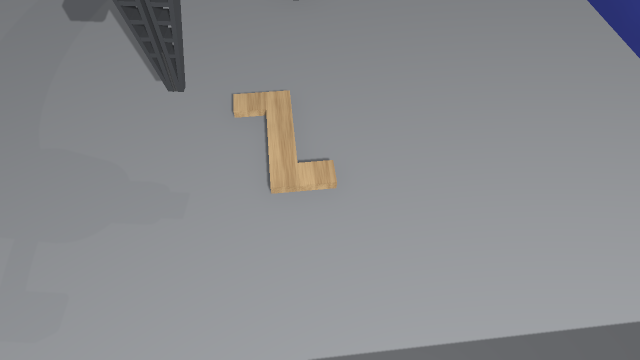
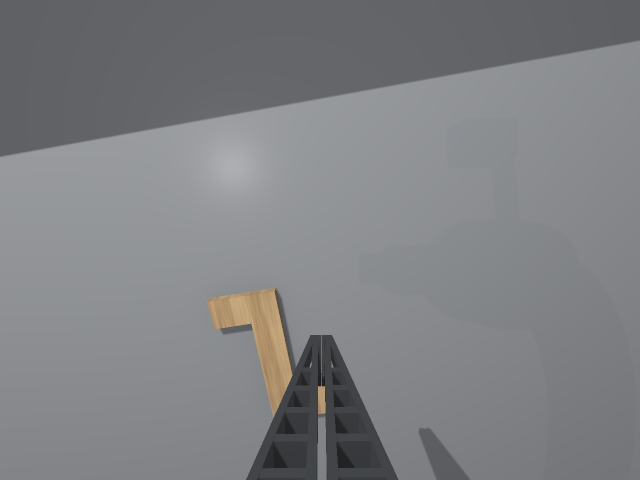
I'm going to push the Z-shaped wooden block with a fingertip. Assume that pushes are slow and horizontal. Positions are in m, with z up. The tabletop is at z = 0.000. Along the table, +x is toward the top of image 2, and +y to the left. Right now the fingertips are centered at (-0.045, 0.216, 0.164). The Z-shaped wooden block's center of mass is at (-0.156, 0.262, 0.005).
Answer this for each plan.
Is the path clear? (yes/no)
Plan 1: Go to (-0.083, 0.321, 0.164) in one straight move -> yes
